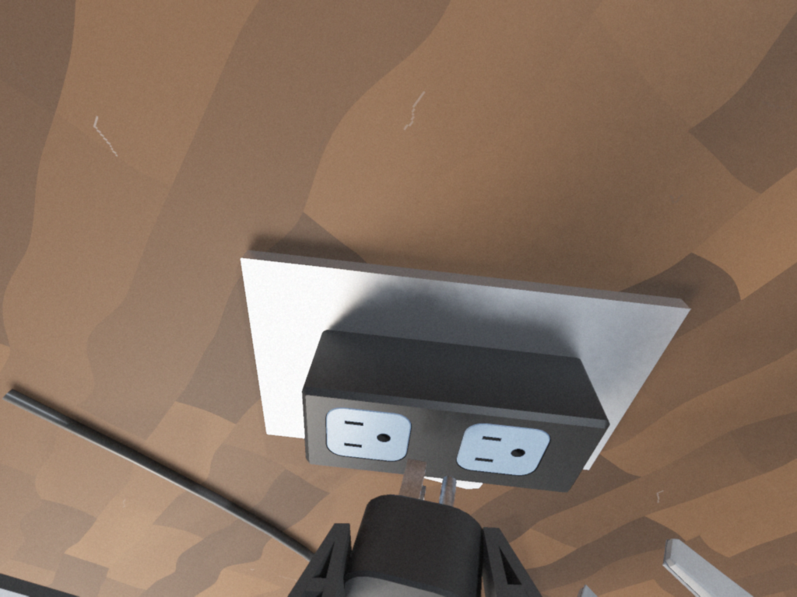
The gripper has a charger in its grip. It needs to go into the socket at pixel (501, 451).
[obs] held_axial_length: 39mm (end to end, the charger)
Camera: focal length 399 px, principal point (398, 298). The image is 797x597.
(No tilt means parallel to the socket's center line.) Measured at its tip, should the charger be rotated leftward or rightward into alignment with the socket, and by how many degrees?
Leftward, 9°

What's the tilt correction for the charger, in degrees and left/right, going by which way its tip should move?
9° left

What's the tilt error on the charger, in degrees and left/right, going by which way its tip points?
9° right

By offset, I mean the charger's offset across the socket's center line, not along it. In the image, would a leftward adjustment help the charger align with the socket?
No

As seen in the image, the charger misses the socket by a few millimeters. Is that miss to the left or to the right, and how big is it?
To the left, 24.7 mm

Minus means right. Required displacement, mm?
-24.7 mm

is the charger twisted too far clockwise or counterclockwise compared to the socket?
counterclockwise

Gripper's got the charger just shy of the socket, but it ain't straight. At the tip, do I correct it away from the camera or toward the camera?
Toward

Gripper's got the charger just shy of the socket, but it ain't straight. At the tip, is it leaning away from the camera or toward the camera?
Away

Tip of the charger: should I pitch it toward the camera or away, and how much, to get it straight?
Toward, 5°

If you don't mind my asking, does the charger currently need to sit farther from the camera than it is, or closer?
farther

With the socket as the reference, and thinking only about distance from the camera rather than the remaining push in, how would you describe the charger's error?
Closer to the camera than the target

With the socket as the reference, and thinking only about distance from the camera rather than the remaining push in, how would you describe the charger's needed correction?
Further from the camera
